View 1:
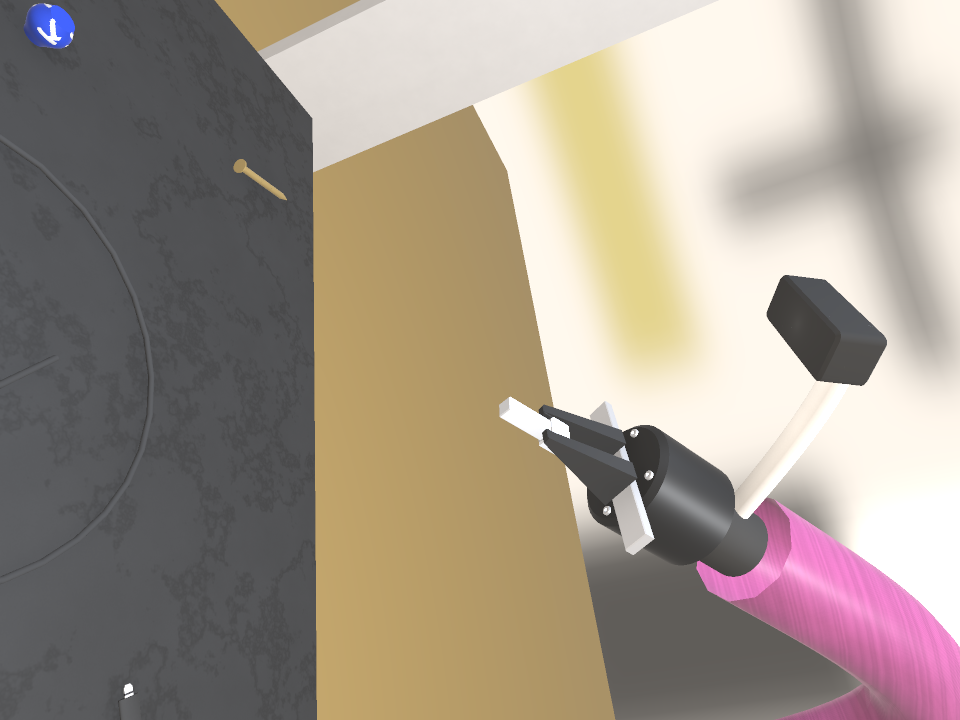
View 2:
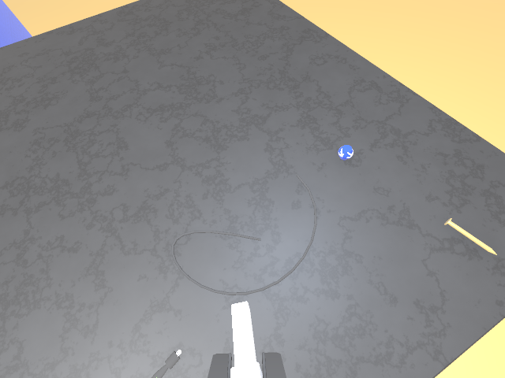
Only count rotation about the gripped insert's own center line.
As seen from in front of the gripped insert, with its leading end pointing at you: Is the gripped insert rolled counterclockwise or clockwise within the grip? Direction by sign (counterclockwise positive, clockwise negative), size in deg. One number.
-9
